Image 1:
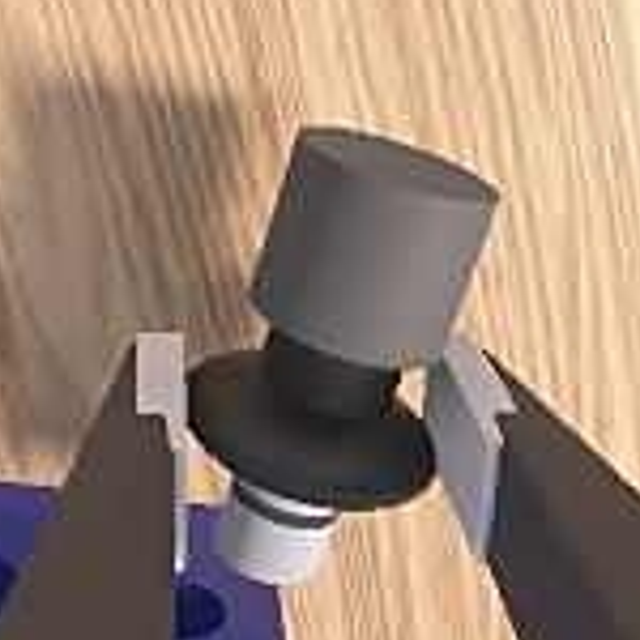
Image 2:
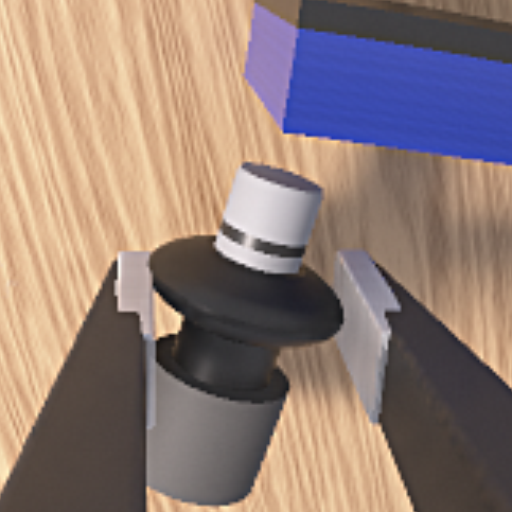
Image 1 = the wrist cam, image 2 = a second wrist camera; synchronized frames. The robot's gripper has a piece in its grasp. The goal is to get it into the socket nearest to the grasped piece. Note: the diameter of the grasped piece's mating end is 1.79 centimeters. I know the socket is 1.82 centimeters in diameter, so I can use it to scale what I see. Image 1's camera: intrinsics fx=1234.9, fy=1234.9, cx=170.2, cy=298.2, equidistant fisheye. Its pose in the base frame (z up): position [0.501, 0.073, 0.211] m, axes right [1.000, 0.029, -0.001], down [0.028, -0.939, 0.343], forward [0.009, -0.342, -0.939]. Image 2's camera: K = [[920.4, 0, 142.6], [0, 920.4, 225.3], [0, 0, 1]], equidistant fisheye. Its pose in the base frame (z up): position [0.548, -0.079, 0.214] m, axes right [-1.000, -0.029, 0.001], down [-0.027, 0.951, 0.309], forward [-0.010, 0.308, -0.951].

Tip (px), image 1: (264, 553)
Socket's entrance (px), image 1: (173, 607)
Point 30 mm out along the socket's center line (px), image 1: (196, 451)
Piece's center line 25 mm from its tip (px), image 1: (311, 422)
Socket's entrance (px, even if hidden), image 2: (357, 120)
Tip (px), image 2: (281, 177)
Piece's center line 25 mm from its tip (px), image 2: (245, 291)
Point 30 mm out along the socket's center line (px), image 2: (330, 262)
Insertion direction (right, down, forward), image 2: [0.12, -0.94, -0.31]
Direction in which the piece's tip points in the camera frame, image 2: [0.26, -0.93, -0.28]
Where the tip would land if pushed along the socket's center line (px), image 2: (292, 112)
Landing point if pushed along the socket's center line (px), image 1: (252, 619)

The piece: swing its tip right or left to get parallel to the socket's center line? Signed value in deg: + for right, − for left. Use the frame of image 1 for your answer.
8

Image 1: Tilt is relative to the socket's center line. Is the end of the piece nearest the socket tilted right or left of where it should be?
left

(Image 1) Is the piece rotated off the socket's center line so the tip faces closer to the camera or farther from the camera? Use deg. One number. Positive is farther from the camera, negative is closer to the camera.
0

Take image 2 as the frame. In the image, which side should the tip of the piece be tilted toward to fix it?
Left

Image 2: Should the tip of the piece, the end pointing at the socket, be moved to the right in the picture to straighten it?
No
